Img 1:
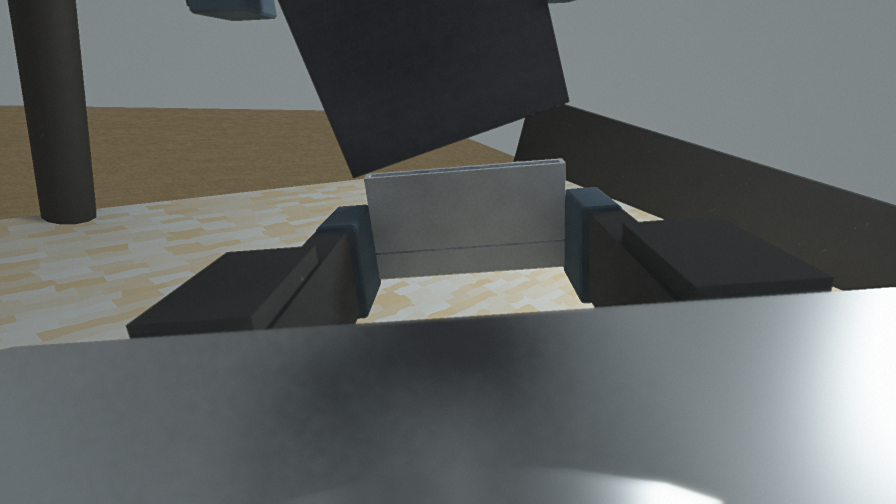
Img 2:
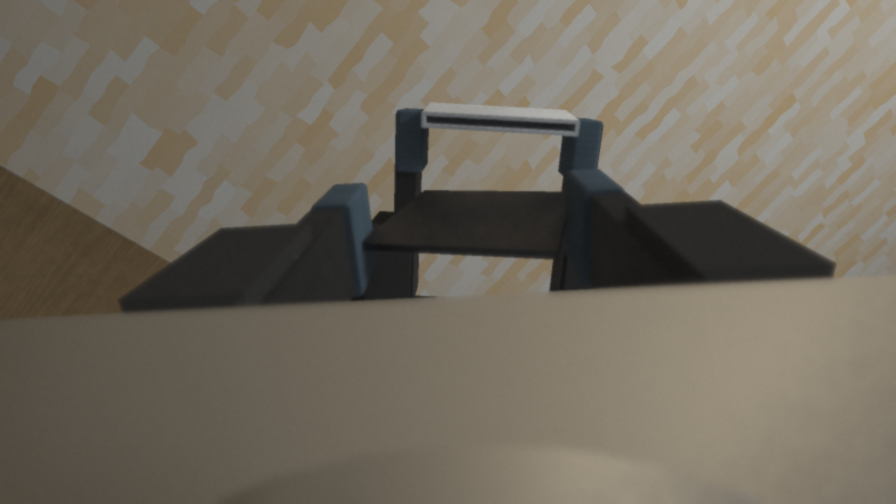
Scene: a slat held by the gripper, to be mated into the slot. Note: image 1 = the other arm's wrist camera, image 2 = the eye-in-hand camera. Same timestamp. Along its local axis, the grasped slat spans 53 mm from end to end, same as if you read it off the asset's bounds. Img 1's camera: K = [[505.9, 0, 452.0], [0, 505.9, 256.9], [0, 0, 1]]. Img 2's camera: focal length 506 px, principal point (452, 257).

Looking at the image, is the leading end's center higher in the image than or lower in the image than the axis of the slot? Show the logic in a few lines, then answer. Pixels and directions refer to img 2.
Leading end at (495, 193), slot at (500, 123)
Gap along the axis ≈ 12.0 mm
Pushed straight in, it lands at (494, 184)
Its miss has a component of 60.9 px toward the bottom of the picture
Scale that way ≈ 2.8 px/mm
Offset = 60.9 / 2.8 = 21.8 mm
So: lower
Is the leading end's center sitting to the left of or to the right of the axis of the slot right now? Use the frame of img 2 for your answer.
left
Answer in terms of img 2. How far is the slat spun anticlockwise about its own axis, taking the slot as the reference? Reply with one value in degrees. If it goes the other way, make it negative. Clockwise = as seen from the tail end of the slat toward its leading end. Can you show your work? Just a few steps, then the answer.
Across its leading end, its midline runs from (425, 192) to (572, 194)
Matched to the slot, that would run from (424, 184) to (571, 203)
So it's rolled about 7° anticlockwise
So: 7
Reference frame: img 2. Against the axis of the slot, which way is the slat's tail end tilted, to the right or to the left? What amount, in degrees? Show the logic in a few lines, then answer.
Leading end at (495, 193)
50 mm back along its center line: (456, 246)
If it were straight, that would be at (502, 246)
The difference has a component of 45.7 px to the left
At about 3.93 px/mm, that's 45.7 / 3.93 = 11.6 mm
Its tail end leans asin(11.6 / 50) = 13° that way, so its leading end points to the right
So: left, 13 degrees
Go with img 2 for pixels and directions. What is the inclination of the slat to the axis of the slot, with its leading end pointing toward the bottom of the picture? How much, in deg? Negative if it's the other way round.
-1
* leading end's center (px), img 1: (460, 139)
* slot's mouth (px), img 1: (463, 168)
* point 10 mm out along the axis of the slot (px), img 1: (460, 132)
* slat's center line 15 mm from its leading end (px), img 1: (438, 73)
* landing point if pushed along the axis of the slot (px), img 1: (464, 190)
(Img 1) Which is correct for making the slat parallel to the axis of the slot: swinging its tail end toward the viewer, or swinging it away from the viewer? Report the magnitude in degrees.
away, 1 degree
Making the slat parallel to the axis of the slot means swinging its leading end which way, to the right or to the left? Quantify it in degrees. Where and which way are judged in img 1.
left, 13 degrees
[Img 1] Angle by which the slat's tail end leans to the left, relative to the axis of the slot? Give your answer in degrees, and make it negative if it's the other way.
13
